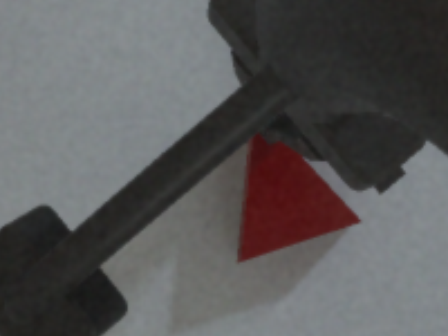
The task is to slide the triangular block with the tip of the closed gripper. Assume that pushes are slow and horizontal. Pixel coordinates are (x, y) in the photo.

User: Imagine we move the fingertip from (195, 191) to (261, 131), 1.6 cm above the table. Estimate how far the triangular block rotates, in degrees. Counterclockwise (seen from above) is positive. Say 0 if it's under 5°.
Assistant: -24
